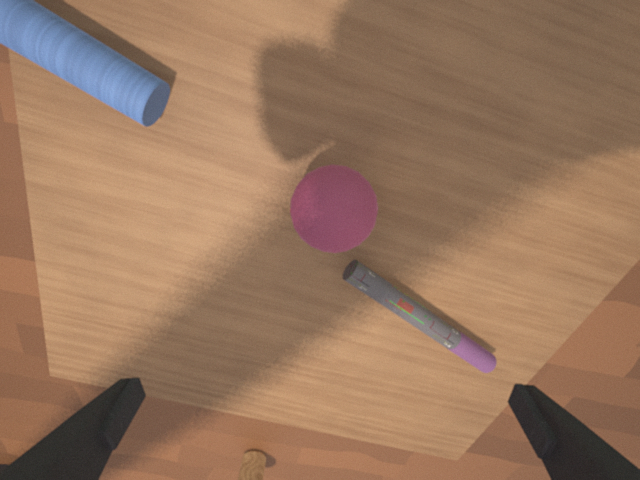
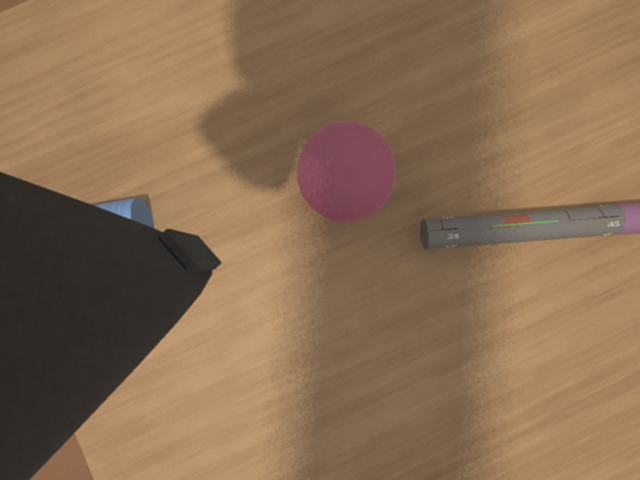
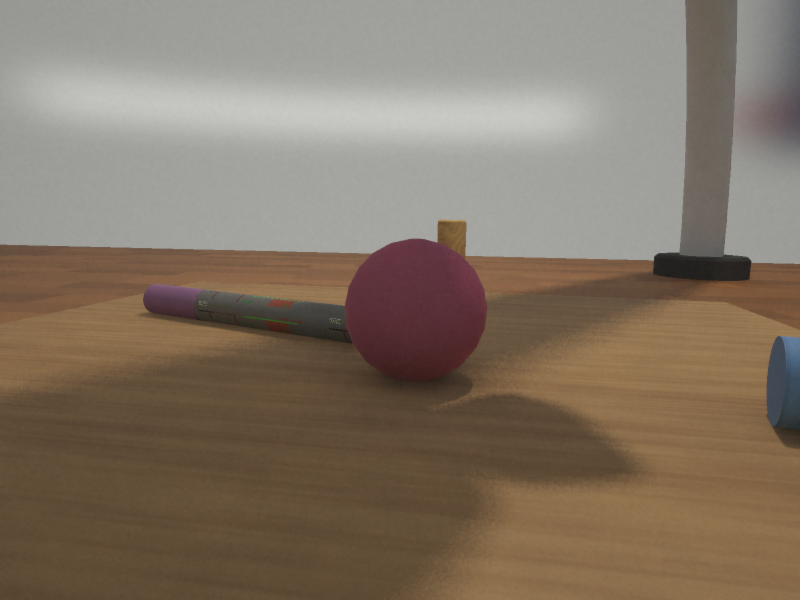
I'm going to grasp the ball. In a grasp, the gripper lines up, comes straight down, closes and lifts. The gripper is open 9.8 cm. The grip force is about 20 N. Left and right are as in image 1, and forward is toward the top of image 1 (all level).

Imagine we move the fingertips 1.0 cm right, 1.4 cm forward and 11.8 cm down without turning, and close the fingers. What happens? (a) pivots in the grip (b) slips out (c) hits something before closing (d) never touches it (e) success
e

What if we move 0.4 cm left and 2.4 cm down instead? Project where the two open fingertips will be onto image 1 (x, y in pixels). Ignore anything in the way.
[167, 324] and [459, 328]

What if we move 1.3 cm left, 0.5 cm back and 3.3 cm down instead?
[159, 316] and [424, 319]

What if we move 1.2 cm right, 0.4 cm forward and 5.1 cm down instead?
[234, 271] and [476, 273]
